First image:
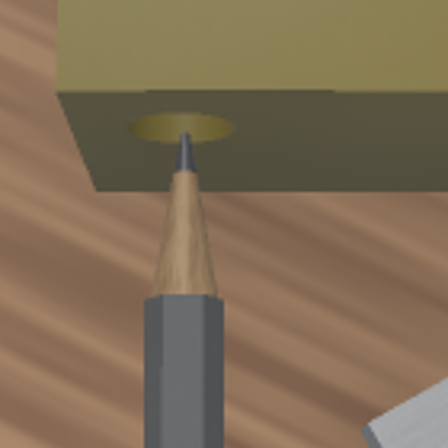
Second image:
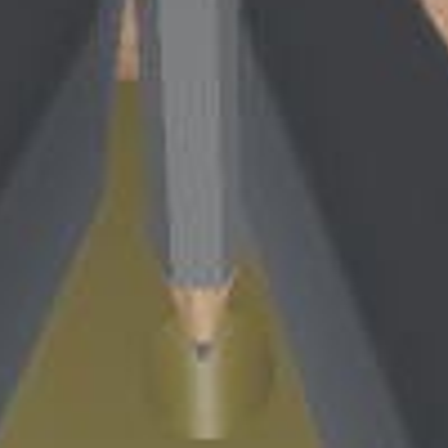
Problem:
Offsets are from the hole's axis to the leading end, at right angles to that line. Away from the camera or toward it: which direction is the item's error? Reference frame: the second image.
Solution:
Away from the camera.
